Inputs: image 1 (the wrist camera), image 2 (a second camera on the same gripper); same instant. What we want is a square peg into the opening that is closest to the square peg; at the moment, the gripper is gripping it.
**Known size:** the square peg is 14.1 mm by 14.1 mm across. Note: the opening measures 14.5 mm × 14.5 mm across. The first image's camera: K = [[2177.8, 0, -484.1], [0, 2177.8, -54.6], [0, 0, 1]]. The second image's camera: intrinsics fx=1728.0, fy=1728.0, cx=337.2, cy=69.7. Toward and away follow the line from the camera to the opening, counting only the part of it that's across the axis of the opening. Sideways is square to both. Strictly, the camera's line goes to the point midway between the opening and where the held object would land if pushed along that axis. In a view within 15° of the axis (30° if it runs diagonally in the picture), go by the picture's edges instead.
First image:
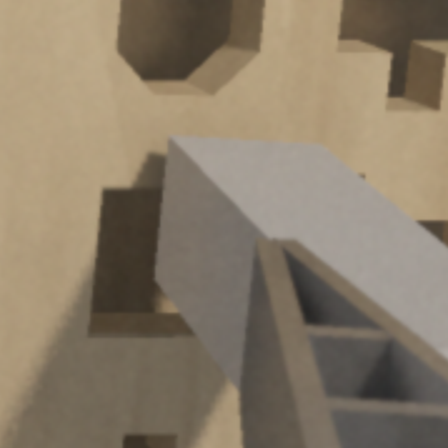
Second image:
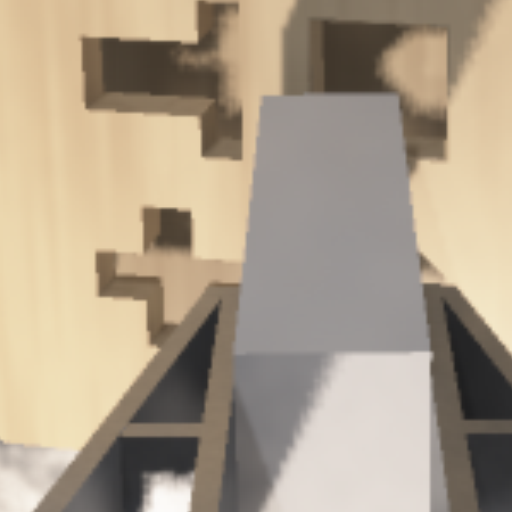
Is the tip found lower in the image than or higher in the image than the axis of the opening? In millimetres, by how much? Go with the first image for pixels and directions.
7.6 mm higher
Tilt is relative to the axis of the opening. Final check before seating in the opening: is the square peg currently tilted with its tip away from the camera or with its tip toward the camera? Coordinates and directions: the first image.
It is tilted with its tip 10° away from the camera.
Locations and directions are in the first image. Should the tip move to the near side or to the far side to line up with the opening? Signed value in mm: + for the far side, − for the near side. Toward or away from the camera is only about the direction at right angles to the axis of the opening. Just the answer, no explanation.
-0.6
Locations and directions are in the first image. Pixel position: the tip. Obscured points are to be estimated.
(237, 212)
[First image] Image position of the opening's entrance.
(167, 262)
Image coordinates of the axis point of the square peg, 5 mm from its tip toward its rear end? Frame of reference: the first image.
(251, 227)
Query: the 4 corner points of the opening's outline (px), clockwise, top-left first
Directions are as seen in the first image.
(103, 189), (245, 190), (230, 333), (90, 334)
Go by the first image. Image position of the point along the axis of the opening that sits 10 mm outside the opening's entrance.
(215, 295)
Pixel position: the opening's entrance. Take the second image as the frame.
(378, 90)
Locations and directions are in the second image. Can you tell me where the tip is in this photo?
(330, 158)
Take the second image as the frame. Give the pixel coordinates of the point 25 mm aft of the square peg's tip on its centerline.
(331, 255)
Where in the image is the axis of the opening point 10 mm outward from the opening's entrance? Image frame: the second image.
(360, 122)
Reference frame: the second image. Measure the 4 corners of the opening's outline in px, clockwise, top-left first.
(310, 21), (447, 28), (445, 159), (311, 150)
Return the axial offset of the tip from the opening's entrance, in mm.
4.3
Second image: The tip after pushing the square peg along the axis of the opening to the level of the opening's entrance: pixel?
(338, 144)
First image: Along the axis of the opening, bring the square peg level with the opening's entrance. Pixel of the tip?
(215, 199)
